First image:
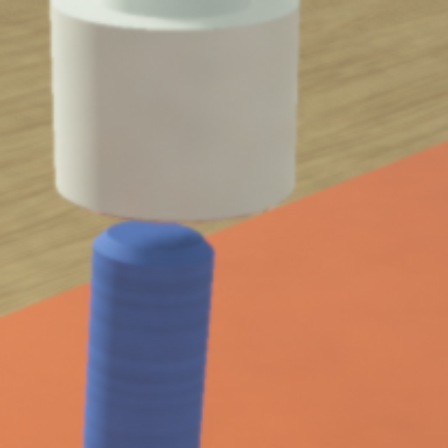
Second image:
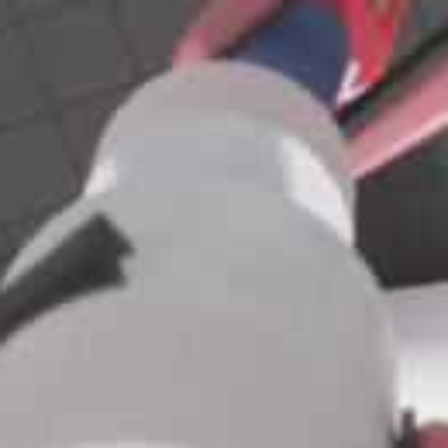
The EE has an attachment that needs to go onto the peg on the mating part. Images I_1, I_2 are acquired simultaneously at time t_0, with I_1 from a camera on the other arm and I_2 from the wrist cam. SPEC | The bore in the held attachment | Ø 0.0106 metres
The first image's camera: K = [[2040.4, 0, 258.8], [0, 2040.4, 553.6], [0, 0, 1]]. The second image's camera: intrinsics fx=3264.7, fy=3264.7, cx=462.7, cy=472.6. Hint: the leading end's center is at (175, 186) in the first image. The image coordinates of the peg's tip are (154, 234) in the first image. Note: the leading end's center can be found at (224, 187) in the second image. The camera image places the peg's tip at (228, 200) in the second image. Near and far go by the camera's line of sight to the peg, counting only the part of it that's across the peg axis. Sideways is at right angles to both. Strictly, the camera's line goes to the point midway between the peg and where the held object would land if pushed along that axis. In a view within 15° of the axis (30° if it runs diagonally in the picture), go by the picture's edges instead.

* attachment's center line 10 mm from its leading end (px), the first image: (175, 58)
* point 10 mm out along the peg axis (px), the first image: (162, 110)
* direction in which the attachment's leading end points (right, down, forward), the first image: [-0.02, 0.88, 0.47]
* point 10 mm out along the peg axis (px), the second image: (211, 236)
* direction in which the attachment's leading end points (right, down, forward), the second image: [-0.02, -0.36, 0.93]
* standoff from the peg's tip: 4.6 mm
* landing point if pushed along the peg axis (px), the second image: (231, 171)
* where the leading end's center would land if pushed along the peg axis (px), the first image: (171, 242)
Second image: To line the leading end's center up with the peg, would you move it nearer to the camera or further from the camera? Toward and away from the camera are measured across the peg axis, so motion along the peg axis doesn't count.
further
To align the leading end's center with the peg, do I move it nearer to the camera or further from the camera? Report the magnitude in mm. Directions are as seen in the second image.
2.1 mm further
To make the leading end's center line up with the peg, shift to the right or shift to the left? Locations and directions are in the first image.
left
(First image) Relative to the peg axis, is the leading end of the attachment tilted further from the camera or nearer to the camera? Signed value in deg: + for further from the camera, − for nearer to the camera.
1.6
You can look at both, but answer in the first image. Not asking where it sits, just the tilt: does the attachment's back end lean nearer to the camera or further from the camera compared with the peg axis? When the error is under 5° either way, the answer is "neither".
neither
